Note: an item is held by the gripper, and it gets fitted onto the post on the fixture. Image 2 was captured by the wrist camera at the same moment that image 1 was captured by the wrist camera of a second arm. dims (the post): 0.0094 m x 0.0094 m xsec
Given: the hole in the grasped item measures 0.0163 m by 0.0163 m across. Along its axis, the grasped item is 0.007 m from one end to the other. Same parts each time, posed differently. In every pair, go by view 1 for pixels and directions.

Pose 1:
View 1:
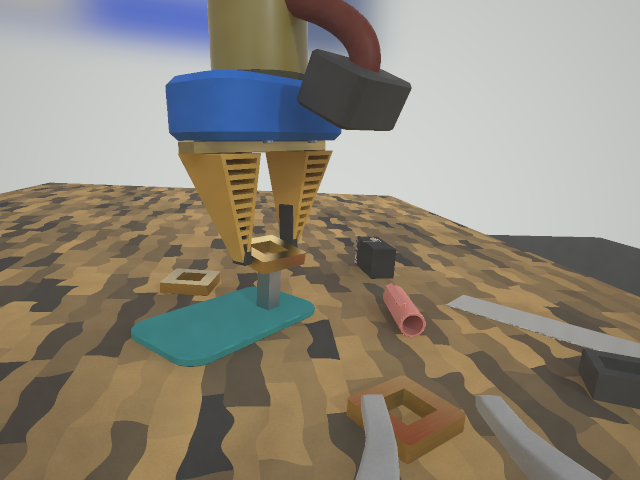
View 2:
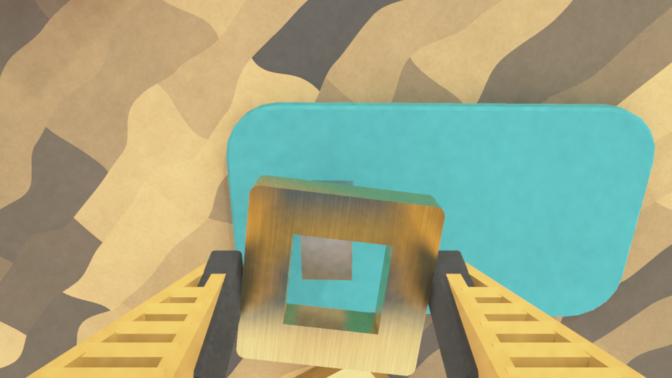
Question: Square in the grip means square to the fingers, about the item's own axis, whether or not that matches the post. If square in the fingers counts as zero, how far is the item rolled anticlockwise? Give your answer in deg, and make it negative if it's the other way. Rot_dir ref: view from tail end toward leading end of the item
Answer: -7

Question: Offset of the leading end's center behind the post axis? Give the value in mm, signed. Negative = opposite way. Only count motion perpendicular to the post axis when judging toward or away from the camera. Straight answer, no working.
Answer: -1.2

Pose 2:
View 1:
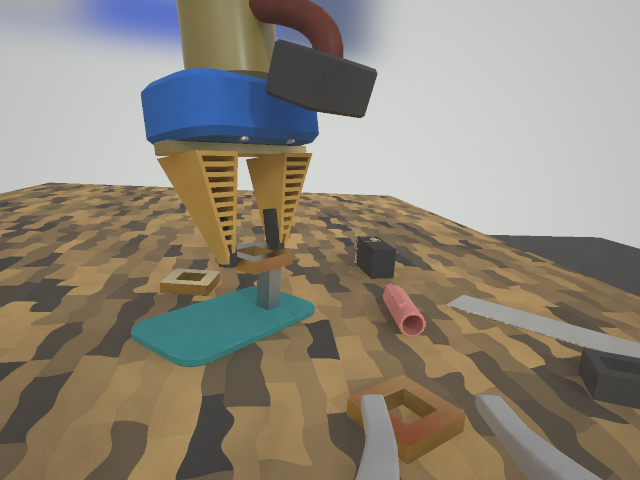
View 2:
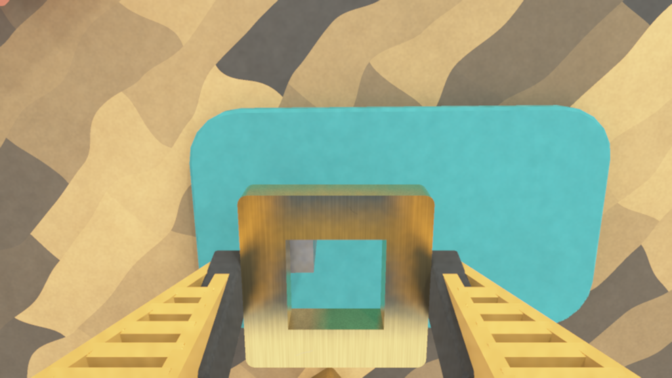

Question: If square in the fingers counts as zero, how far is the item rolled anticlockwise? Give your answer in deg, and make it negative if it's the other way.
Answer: 0

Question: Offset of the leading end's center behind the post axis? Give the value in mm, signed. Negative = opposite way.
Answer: -3.9
